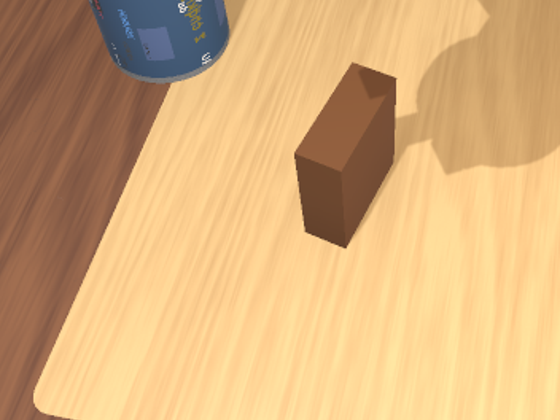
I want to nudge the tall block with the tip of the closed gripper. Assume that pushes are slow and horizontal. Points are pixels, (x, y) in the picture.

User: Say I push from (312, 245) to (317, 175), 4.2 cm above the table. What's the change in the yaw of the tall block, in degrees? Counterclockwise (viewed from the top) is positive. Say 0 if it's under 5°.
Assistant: -19
